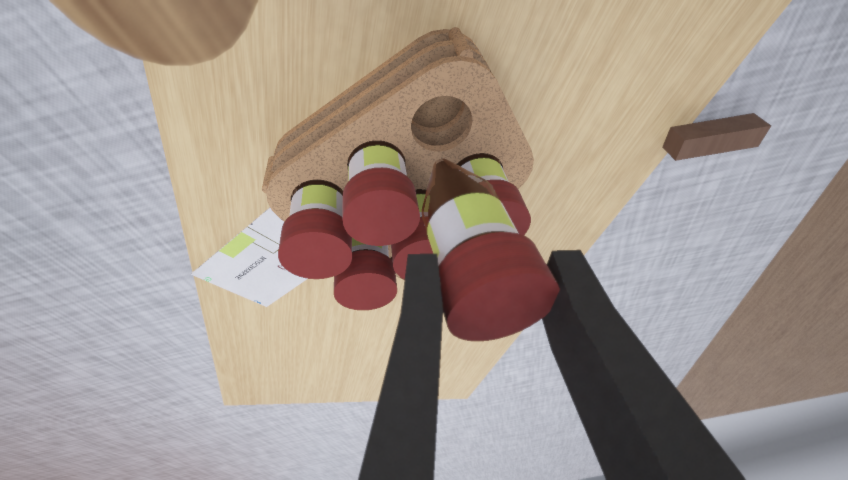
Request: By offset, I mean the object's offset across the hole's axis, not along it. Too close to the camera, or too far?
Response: Too close.
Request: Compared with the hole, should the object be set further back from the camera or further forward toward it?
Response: Further back
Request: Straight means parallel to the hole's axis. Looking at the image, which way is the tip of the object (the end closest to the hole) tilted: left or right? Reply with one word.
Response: left
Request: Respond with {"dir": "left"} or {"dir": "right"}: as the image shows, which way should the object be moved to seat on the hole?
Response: {"dir": "right"}
